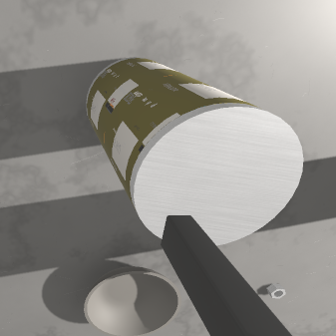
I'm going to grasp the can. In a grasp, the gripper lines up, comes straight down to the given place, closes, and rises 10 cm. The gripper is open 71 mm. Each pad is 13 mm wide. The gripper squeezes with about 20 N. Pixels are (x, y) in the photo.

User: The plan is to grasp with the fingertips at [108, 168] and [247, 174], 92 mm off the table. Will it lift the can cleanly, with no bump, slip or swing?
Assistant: Yes
